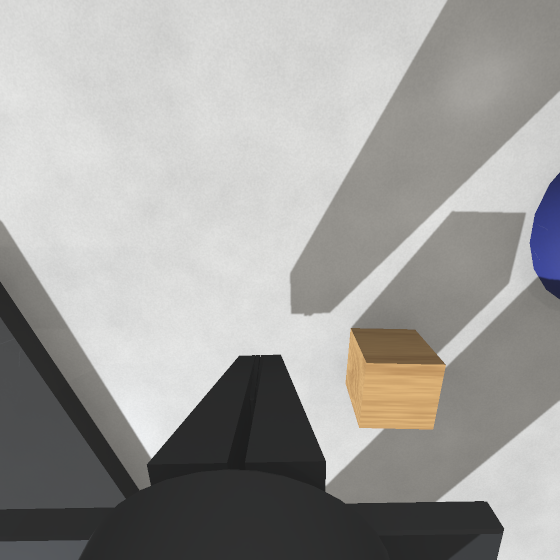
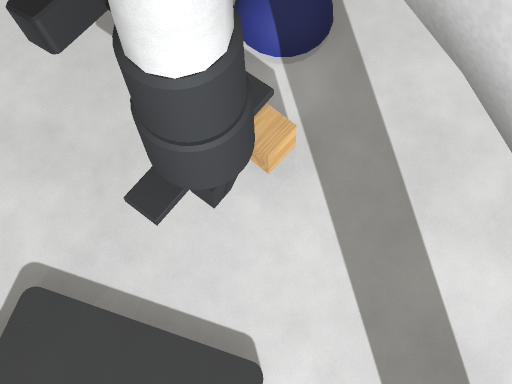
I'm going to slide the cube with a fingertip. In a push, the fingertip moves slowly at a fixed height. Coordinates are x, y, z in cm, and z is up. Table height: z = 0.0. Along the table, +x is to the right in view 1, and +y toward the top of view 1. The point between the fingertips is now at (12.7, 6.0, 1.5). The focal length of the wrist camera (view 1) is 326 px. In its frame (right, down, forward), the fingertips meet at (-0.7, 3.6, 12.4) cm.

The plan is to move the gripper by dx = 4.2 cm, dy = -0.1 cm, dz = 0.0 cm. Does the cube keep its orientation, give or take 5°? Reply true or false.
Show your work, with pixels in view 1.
The push goes from (261, 373) to (371, 375).
In view 1, it goes mostly right.
The center of mass is at (389, 375).
The push's line passes through the center of mass.
Pushing right, through the center of mass, slides it with almost no turn.
Answer: true

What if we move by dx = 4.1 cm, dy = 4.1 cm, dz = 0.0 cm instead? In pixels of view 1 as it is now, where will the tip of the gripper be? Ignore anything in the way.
(379, 269)

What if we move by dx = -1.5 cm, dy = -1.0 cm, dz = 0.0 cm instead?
(223, 396)

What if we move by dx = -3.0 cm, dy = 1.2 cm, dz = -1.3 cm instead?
(189, 328)

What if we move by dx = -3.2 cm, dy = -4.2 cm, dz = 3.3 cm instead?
(158, 545)
